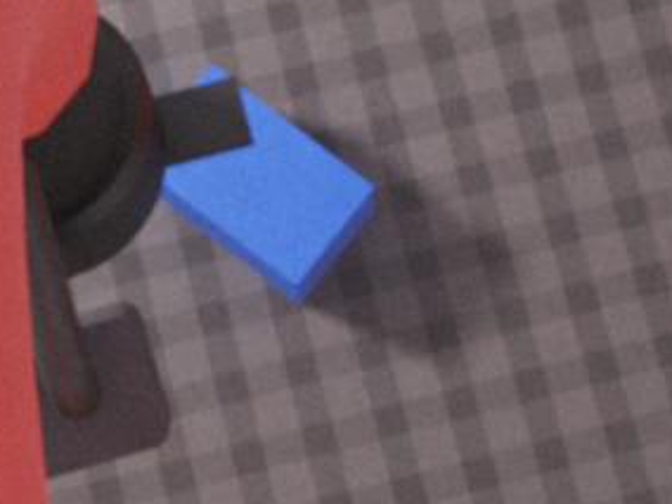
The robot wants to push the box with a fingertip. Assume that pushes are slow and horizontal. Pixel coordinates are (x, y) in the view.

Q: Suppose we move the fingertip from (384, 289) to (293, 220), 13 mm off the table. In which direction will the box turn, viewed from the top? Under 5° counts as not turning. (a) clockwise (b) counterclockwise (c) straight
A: c
